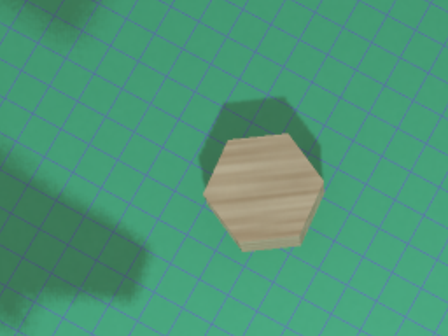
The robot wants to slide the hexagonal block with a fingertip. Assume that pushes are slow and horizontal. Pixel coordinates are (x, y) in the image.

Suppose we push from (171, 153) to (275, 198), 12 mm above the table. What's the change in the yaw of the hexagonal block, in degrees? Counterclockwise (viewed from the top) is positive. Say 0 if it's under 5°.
0
